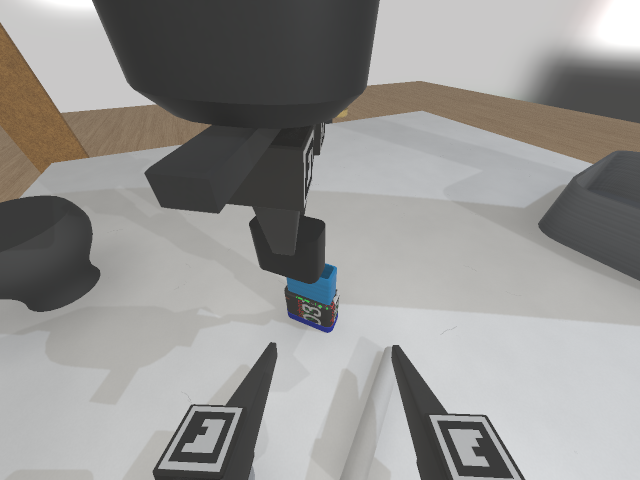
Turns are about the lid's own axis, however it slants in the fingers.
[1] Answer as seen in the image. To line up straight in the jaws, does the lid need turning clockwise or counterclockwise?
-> Counterclockwise
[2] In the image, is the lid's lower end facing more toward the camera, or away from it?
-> Away
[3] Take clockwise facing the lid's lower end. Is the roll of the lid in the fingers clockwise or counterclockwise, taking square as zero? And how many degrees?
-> Counterclockwise, 15°
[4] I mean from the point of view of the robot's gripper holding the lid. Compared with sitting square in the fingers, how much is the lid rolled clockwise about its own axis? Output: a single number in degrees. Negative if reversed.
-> +15
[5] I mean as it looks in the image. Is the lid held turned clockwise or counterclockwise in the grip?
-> Clockwise
